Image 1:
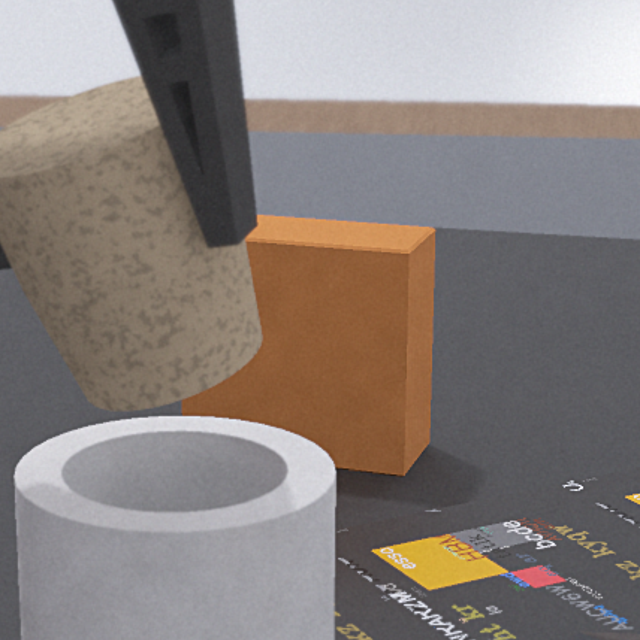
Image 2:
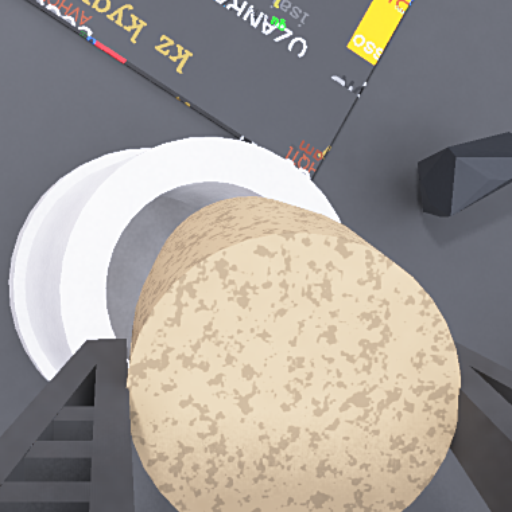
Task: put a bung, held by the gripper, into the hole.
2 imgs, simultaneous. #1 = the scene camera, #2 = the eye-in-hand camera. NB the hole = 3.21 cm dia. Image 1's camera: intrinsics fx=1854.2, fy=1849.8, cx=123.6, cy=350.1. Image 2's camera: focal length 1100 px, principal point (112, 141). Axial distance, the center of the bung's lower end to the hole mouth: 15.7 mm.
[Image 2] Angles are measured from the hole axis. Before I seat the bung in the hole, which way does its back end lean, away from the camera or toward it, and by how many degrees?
Toward the camera, by 11 degrees.
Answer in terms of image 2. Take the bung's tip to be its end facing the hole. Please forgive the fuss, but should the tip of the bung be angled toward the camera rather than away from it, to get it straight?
Yes
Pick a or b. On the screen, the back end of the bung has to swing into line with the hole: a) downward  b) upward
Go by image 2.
b
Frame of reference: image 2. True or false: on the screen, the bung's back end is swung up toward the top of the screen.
False
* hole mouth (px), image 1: (174, 469)
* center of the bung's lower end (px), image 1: (173, 363)
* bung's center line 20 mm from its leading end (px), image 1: (125, 235)
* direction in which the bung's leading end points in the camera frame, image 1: [0.33, 0.87, 0.37]
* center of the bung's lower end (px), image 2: (248, 292)
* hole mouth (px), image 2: (212, 290)
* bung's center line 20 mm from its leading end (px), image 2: (269, 341)
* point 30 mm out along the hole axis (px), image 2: (287, 297)
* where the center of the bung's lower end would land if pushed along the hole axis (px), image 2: (212, 289)
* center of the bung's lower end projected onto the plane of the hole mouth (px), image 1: (175, 468)
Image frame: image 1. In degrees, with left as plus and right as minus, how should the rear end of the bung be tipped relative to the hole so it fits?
-18°
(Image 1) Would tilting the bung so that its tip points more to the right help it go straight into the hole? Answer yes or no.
no
